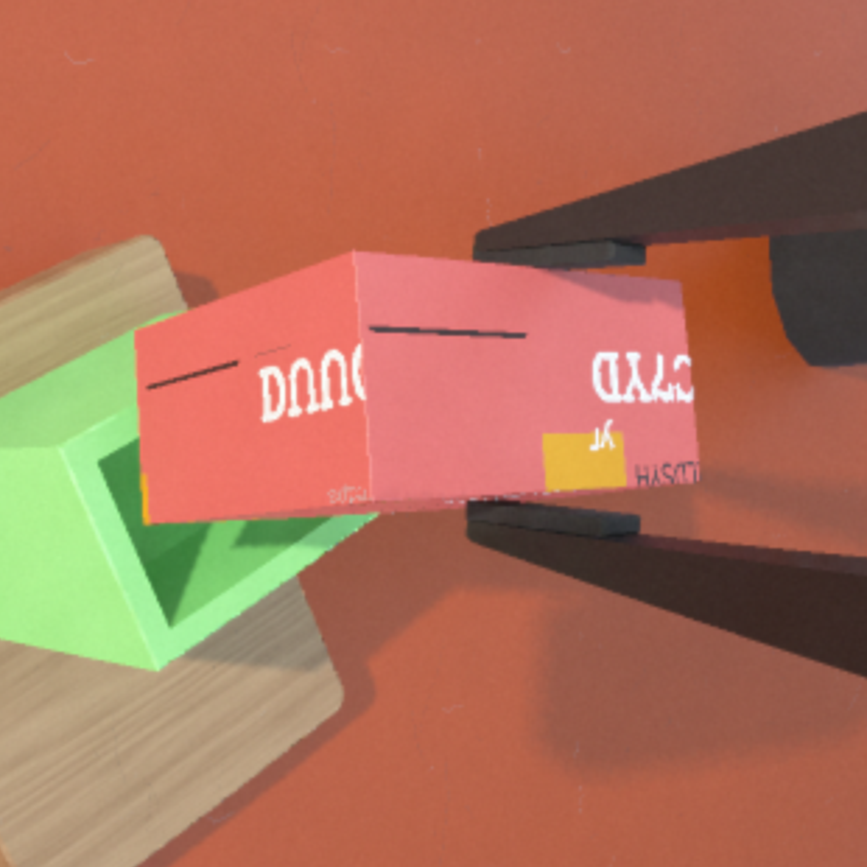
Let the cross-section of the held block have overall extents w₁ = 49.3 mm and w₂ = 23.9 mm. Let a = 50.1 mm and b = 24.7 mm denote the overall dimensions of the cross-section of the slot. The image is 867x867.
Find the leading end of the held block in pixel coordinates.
(303, 426)
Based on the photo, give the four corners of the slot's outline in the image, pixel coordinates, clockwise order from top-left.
(96, 461), (356, 310), (413, 459), (170, 629)
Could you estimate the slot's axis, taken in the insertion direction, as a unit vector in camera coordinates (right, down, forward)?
[-0.58, 0.11, 0.80]
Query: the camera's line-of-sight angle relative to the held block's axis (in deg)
35
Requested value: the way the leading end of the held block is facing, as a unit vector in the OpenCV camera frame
[-0.51, 0.18, 0.84]
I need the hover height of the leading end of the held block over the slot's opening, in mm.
10
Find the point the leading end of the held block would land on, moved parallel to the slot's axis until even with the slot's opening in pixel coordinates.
(256, 429)
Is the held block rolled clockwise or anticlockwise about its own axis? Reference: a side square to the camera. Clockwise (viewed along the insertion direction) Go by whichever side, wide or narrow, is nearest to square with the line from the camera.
clockwise
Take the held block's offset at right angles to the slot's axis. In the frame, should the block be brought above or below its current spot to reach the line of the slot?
Below
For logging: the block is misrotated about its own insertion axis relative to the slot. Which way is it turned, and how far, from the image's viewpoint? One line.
clockwise 26 degrees
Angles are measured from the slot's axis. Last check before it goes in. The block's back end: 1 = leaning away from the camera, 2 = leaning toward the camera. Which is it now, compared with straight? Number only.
2
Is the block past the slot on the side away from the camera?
No
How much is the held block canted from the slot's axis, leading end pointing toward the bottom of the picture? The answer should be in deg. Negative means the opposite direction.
+4
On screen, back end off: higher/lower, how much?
Higher, 4°
